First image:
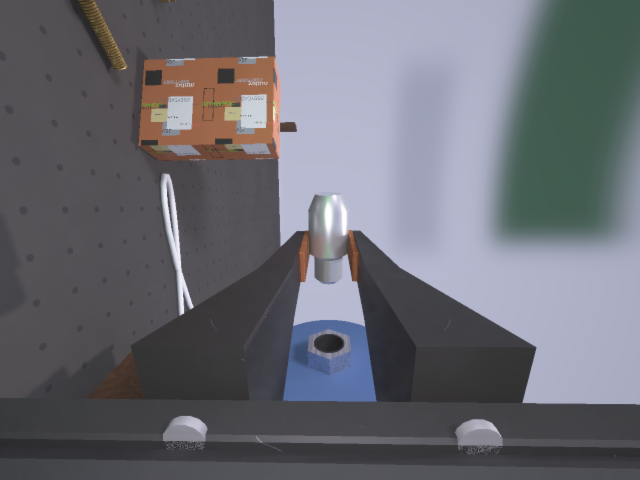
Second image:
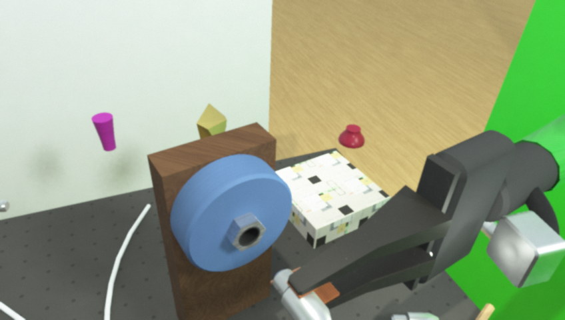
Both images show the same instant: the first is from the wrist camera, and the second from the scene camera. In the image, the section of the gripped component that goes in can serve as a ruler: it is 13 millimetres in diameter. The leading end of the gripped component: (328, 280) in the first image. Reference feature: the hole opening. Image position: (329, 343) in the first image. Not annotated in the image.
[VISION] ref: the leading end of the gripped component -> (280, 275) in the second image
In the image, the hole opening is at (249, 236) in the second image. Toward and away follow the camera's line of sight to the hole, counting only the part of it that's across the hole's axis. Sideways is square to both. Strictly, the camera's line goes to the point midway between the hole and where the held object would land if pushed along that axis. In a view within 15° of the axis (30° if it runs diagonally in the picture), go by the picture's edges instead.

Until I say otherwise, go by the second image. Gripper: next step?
It's lined up and straight, so push it straight in.
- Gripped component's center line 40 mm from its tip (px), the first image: (328, 193)
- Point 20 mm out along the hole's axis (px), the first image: (328, 307)
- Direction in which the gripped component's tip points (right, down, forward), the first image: [0.01, 0.95, 0.32]
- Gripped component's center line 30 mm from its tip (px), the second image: (312, 315)
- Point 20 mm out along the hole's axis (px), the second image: (266, 258)
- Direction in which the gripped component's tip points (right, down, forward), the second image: [-0.55, -0.51, 0.66]
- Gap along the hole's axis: 34.8 mm
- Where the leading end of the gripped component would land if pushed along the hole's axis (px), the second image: (249, 236)
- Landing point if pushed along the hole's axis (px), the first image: (328, 343)
